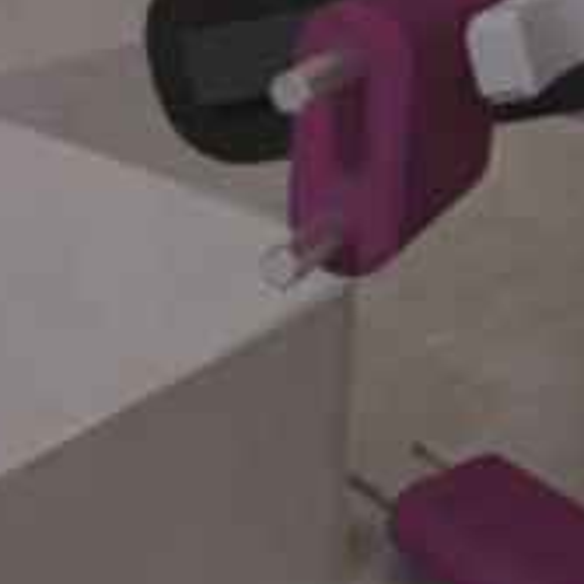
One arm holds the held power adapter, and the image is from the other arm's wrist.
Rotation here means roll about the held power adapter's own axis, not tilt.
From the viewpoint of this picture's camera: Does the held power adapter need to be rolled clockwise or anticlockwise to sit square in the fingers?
Anticlockwise

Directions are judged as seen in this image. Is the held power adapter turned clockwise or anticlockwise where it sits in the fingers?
Clockwise

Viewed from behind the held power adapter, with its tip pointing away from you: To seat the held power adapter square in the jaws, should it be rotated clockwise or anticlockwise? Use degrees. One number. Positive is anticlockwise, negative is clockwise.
-19

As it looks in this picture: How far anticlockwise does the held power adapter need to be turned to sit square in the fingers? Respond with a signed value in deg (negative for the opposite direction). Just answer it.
19
